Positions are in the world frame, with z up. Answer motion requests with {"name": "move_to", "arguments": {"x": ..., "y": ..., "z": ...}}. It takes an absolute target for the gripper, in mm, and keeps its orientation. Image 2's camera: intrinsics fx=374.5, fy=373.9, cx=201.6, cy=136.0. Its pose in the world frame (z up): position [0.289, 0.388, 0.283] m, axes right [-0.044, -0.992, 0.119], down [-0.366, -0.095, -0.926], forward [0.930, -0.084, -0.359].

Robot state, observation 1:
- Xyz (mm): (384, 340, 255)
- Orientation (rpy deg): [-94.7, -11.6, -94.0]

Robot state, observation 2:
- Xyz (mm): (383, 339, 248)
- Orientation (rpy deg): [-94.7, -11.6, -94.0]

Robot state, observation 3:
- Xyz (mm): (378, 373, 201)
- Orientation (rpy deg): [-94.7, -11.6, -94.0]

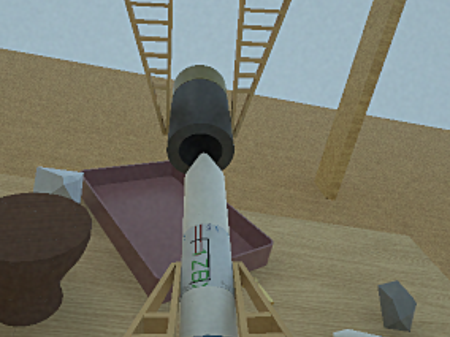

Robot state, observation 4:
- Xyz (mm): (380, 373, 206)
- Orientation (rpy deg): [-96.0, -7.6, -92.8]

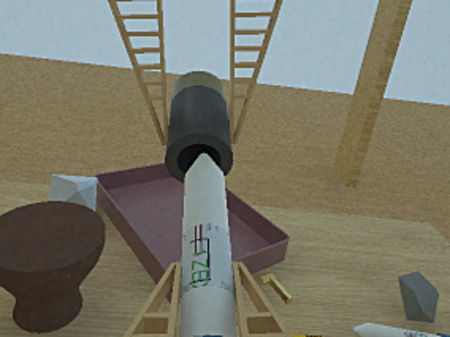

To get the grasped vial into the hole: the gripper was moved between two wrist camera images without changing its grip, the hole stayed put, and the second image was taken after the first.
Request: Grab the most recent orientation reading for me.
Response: [-96.0, -7.6, -92.8]
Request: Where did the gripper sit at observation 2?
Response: (383, 339, 248)
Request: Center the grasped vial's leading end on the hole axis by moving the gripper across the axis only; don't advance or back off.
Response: {"name": "move_to", "arguments": {"x": 381, "y": 375, "z": 203}}
